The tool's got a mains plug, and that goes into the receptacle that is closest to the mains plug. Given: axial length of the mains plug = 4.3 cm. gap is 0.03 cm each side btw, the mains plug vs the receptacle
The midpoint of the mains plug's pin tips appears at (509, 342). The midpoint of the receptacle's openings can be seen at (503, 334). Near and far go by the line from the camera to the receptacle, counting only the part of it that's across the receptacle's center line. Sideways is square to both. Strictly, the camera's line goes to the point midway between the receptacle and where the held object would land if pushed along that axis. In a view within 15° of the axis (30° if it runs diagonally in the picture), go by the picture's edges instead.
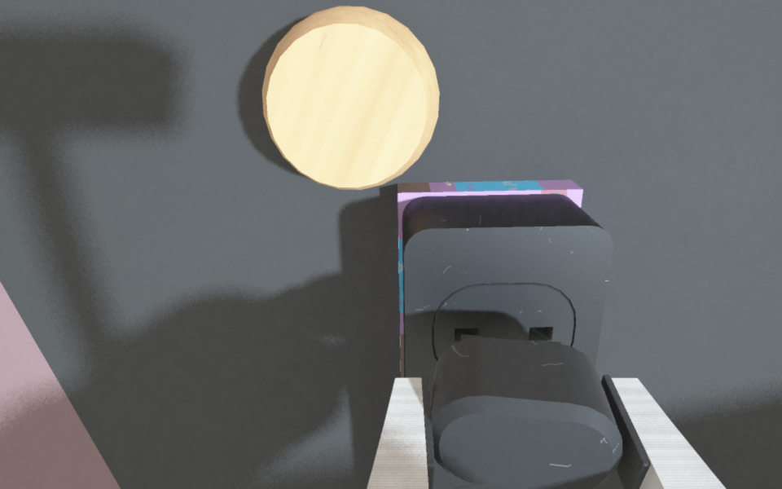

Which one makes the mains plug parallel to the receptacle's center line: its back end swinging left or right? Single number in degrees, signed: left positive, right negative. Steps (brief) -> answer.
Leading end at (509, 342)
30 mm back along its center line: (518, 413)
If it were straight, that would be at (536, 412)
The difference has a component of 17.1 px left
At about 4.23 px/mm, that's 17.1 / 4.23 = 4.0 mm
Its back end leans asin(4.0 / 30) = 8° that way, so its leading end points right
=> -8
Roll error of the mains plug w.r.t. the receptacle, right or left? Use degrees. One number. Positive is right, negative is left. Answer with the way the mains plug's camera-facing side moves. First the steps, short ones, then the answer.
Across its leading end, its midline runs from (460, 339) to (559, 346)
Matched to the receptacle, that would run from (460, 340) to (559, 345)
So it's rolled about 1° right
=> 1
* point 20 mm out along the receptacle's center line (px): (519, 376)
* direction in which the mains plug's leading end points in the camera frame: [0.14, -0.39, 0.91]
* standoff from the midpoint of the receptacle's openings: 2.1 mm
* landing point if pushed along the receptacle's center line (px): (508, 339)
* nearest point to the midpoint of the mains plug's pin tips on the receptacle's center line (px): (504, 338)
